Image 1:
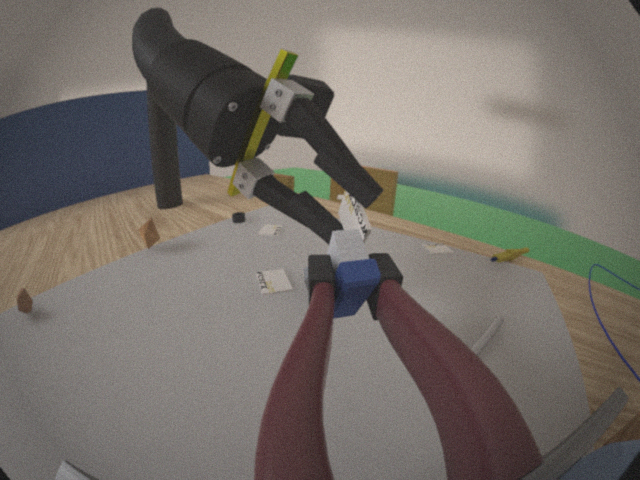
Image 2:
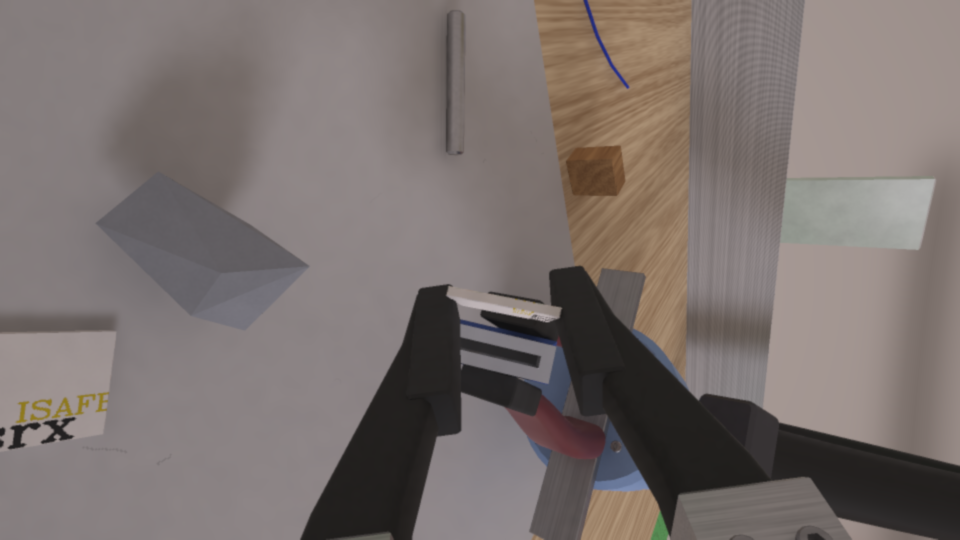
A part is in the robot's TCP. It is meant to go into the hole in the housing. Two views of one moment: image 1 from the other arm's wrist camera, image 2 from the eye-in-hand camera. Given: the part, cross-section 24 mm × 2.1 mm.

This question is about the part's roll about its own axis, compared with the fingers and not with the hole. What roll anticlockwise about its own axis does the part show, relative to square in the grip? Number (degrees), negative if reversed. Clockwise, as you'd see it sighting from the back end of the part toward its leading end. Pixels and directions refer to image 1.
-19
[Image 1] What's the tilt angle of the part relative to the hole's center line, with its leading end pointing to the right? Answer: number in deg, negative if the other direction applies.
0
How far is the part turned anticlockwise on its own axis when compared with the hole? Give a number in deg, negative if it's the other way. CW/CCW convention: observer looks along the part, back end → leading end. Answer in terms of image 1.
+2
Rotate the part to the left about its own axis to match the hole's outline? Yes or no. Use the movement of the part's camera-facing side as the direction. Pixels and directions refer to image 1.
Yes
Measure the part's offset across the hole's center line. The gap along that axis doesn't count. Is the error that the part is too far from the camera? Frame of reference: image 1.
Yes
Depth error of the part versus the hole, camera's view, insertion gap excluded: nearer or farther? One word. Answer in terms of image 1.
farther
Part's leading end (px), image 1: [361, 246]
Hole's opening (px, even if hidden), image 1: [338, 253]
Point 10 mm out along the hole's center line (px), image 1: [333, 235]
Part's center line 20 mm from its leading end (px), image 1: [350, 213]
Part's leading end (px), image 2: [504, 310]
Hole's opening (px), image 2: [495, 351]
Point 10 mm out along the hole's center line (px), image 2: [494, 353]
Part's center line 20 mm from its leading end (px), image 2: [504, 305]
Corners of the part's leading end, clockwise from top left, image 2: [463, 298], [548, 314], [547, 322], [461, 305]
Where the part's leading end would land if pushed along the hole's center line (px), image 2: [504, 310]
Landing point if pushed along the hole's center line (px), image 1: [363, 250]
